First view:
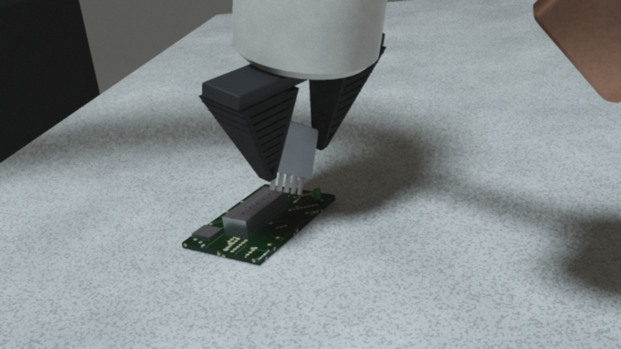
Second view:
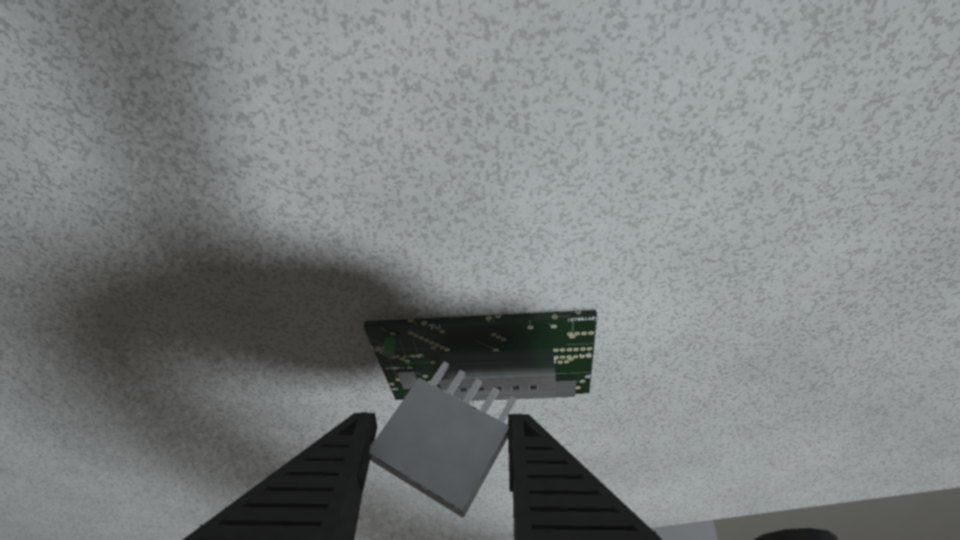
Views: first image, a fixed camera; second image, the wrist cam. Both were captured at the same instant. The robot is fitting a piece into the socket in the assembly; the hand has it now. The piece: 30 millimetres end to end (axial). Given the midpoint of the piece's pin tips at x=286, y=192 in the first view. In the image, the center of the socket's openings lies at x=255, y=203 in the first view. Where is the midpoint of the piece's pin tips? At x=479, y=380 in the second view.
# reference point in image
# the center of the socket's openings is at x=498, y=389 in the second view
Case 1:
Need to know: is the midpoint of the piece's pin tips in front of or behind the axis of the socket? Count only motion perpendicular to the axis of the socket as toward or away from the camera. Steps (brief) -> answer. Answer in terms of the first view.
The first view: leading end at x=286, y=192, socket at x=255, y=203
The second view: leading end at x=479, y=380, socket at x=498, y=389
Let g be the gap along the axis, d the offset away from the first view's camera, and s the offset to the right in the first view
s ≈ 13.7 mm
In the first view it looks 2.6 mm out along the axis: 0.91 g + 0.42 d - 0.01 s = 2.6
In the second view it looks -4.9 mm across the axis (right is positive): -0.76 d - 0.65 s = -4.9
Solving: g = 5.4 mm, d = -5.3 mm
=> in front
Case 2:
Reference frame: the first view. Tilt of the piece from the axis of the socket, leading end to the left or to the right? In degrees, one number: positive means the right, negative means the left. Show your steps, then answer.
Leading end at x=286, y=192
30 mm back along its center line: x=296, y=124
If it were straight, that would be at x=278, y=127
The difference has a component of 19.3 px to the right
At about 2.35 px/mm, that's 19.3 / 2.35 = 8.2 mm
Its tail end leans asin(8.2 / 30) = 16° that way, so its leading end points to the left
=> -16
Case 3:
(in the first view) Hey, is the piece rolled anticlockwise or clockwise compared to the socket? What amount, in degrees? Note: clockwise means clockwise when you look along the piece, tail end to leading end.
5 deg clockwise
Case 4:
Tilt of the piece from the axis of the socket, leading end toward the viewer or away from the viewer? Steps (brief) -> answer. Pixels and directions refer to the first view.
If it were straight, the piece would be seen about 66° from end-on
It's seen about 91° from end-on
Its tail end leans 91 - 66 = 25° away from the viewer, so its leading end points toward the viewer
=> toward
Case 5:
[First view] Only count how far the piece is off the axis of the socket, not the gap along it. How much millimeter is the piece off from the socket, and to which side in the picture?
13.7 mm to the right
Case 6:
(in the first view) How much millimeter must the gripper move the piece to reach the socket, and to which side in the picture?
13.7 mm to the left
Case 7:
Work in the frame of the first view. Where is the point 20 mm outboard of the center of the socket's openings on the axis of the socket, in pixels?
x=249, y=161
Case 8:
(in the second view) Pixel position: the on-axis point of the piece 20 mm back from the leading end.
x=437, y=446
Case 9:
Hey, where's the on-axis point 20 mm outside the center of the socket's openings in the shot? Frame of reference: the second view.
x=498, y=457
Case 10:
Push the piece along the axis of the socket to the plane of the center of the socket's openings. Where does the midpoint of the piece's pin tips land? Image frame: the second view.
x=479, y=362
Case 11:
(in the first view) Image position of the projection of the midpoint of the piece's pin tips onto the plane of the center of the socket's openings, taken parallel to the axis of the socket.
x=287, y=203
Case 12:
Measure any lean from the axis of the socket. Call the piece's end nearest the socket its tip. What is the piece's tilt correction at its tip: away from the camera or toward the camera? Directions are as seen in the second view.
The tip needs 4° away from the camera.
